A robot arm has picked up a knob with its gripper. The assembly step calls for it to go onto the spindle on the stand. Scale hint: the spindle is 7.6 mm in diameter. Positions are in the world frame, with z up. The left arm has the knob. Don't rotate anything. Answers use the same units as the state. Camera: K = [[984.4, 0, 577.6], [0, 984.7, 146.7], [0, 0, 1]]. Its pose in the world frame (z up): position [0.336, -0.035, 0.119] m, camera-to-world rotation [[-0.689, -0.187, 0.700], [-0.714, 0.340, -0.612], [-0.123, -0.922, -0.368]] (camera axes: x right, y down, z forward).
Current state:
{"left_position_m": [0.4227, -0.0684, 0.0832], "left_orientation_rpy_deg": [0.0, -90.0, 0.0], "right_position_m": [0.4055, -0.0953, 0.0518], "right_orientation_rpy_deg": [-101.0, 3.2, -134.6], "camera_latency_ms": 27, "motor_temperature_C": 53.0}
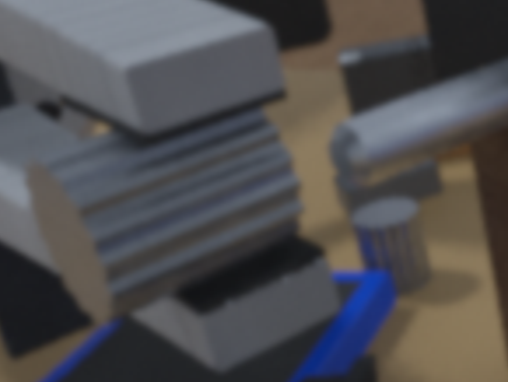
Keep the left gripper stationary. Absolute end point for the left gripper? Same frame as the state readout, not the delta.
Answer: [0.4227, -0.0684, 0.0832]
